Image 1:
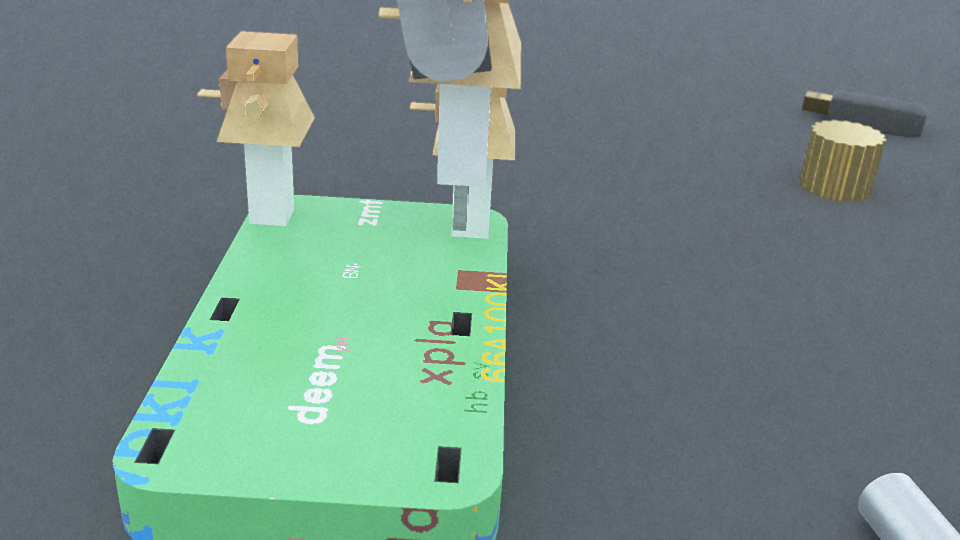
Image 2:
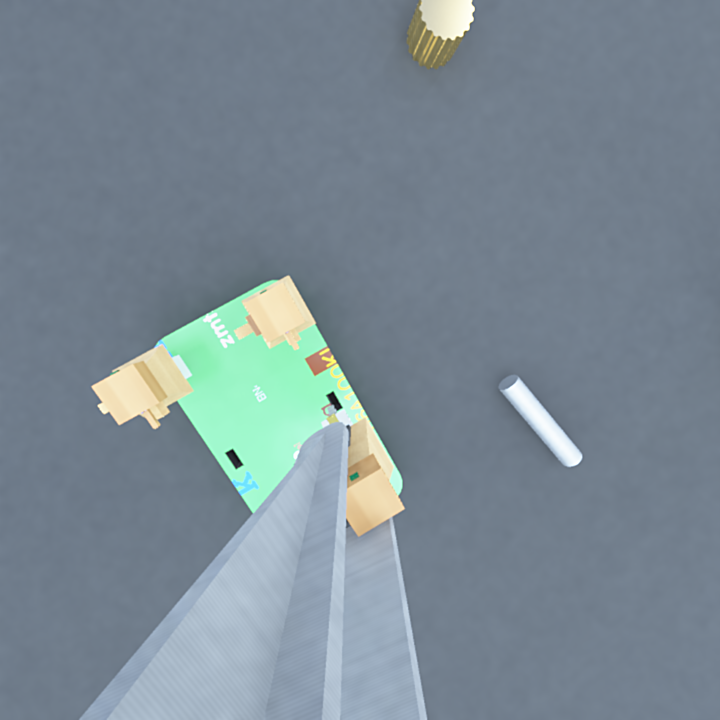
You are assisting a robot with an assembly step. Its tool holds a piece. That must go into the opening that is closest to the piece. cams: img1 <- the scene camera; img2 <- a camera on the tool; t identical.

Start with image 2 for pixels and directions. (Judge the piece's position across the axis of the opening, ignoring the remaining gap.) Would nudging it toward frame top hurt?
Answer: Yes
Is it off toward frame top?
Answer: Yes
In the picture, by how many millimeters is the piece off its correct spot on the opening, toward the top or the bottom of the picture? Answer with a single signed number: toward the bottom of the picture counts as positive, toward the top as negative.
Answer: -1.1 mm
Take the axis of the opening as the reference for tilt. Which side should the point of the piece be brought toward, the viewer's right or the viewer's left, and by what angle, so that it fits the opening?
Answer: The viewer's right, 4°
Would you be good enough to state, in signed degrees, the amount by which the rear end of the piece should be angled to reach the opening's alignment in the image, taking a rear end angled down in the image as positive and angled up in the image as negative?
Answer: -7°
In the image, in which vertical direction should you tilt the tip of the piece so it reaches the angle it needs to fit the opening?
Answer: Down
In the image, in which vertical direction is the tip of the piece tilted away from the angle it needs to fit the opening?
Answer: Up
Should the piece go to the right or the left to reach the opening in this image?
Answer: The right
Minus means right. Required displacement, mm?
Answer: -2.4 mm
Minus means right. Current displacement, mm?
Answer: 2.4 mm
